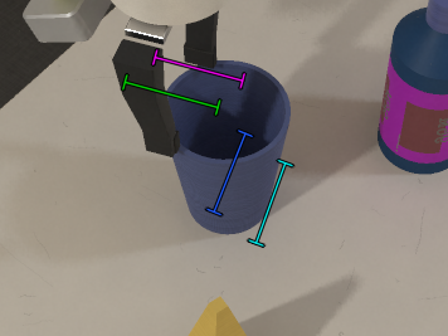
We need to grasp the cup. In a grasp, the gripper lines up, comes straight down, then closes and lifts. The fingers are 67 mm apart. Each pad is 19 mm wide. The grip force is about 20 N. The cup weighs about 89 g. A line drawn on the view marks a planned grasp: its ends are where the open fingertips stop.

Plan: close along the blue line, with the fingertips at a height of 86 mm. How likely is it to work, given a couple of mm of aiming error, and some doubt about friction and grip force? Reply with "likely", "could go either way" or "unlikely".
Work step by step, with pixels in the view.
Open fingertips: (214, 211) and (245, 133)
Way in: clear.
The fingers overlap it by 24 mm from their tips.
Width at the pads: 11 mm
Once gripped, the pads press on it about 10° from head-on.
Weight: about 89 g
Center of mass: (227, 159), 40 mm horizontally from the middle of where it's gripped
The pads can hold that.
Answer: likely
